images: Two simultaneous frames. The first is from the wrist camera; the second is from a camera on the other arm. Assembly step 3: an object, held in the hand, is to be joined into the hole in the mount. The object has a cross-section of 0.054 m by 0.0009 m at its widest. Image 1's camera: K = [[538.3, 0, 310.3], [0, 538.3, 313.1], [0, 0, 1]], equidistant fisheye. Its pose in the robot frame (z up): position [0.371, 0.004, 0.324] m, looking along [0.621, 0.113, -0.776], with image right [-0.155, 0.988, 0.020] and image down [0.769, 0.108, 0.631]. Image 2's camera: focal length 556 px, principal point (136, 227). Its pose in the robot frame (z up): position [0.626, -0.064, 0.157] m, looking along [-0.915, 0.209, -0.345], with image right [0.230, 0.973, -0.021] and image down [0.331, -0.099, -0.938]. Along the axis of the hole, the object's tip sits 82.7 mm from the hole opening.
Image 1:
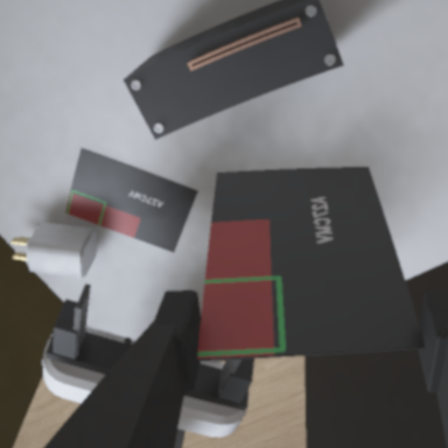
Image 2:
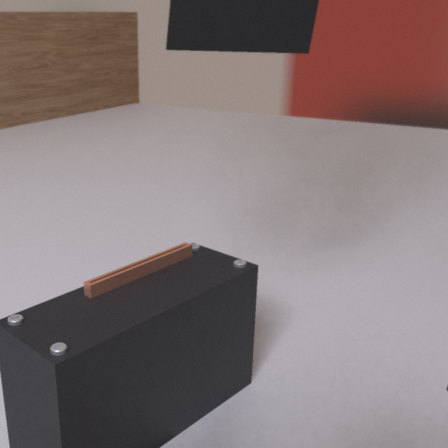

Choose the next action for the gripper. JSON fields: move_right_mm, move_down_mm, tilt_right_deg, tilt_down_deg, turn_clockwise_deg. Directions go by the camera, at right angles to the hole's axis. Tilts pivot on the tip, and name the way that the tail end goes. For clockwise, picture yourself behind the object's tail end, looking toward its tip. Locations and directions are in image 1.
{"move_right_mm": -23.8, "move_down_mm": -30.8, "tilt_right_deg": -3, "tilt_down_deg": -6, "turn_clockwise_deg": -21}

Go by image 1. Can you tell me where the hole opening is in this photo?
(243, 43)

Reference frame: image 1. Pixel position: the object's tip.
(293, 169)

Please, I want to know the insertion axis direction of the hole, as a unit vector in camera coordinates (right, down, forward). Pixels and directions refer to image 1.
[-0.02, -0.63, 0.78]

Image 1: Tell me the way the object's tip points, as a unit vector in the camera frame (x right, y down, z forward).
[-0.08, -0.71, 0.70]

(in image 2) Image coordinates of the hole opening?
(142, 262)

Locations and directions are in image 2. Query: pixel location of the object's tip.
(241, 51)

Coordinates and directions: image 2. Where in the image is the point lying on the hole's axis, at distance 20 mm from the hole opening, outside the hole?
(141, 216)

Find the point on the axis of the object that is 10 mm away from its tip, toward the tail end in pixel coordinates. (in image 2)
(245, 19)

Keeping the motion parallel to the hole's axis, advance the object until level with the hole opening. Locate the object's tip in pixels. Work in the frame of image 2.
(231, 281)

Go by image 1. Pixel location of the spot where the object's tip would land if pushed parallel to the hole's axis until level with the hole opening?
(294, 102)

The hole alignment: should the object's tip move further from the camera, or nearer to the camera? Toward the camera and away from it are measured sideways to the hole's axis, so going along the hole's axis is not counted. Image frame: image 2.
Further

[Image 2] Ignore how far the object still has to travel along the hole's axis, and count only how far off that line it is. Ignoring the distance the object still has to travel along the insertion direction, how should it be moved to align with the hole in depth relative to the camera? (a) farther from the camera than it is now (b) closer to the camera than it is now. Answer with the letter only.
a
